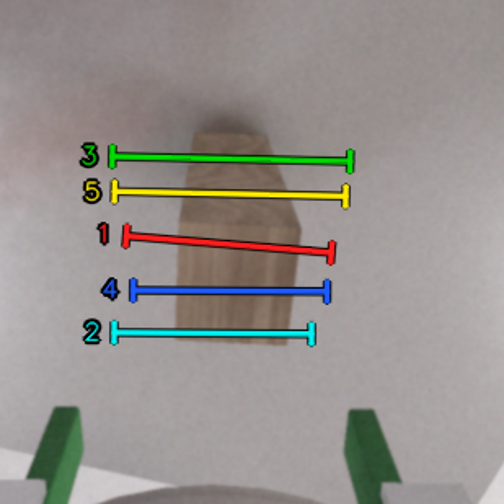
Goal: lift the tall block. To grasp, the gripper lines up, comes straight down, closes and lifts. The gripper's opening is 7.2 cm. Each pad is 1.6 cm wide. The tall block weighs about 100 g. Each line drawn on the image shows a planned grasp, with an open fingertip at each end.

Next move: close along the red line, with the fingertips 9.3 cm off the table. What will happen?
It's held firmly, and lifts cleanly.
